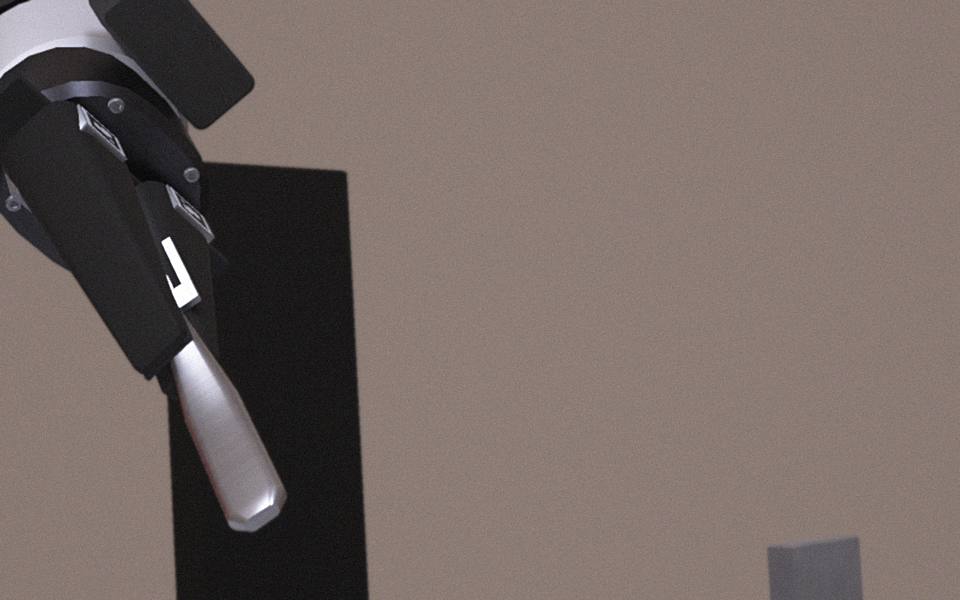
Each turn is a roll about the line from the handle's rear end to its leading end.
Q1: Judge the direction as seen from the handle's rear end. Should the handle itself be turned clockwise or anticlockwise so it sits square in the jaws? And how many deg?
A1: clockwise, 10.2 degrees

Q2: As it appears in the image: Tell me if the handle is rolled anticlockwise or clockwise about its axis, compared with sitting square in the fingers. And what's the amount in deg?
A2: clockwise, 10.2 degrees

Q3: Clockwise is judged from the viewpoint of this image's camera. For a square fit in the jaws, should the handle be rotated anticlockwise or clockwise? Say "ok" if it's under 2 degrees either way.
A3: anticlockwise

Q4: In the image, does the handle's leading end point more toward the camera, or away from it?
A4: toward

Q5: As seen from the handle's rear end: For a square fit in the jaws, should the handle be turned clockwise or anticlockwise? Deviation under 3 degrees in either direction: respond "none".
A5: clockwise
